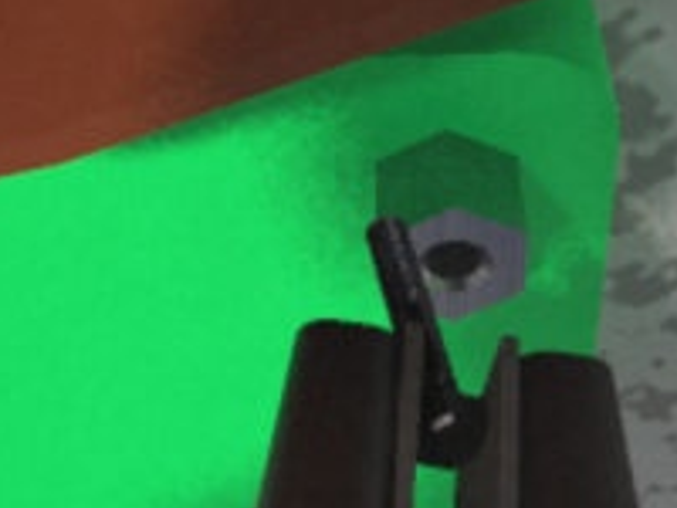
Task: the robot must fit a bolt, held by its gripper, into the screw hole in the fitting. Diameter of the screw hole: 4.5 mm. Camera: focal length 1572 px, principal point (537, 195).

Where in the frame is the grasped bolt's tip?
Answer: (385, 230)
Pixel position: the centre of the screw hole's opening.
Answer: (453, 266)
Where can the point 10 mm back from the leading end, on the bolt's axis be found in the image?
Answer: (417, 335)
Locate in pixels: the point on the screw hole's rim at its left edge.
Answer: (424, 269)
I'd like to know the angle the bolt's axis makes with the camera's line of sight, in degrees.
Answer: 45
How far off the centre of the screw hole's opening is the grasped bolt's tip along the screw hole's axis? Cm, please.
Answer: 0.5 cm
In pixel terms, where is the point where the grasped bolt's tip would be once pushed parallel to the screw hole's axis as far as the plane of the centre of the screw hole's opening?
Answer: (382, 177)
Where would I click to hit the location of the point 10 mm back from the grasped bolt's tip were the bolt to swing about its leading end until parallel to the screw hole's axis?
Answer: (392, 342)
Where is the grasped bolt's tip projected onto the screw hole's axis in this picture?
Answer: (459, 318)
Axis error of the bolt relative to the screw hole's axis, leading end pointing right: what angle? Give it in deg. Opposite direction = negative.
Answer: -10
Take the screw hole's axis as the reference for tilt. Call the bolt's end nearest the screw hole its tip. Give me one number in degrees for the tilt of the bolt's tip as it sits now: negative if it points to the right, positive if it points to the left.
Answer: +10°
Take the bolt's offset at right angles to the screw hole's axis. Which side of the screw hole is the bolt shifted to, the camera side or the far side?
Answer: The camera side, 10 mm.
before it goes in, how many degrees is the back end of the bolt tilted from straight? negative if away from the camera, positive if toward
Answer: +2°
